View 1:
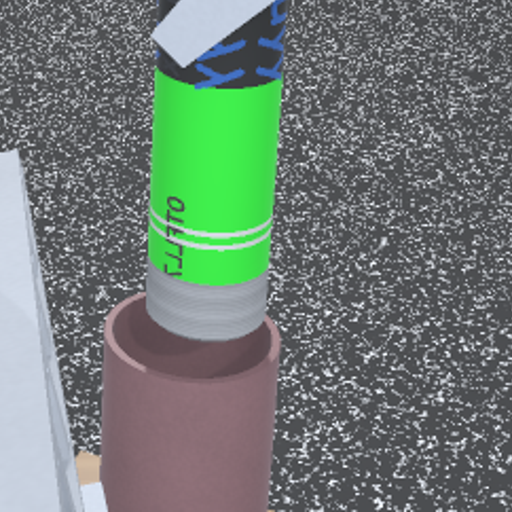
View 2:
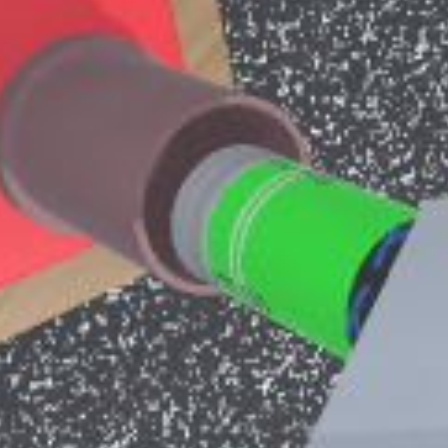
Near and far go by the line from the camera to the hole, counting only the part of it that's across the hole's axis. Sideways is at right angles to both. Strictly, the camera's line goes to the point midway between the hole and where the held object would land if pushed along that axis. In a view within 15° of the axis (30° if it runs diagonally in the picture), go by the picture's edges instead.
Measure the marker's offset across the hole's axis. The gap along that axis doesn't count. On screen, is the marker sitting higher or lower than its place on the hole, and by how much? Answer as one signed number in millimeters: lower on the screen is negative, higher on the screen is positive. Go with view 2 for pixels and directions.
-2 mm

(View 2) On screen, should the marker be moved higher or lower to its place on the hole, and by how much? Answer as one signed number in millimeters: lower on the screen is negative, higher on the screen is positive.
+2 mm
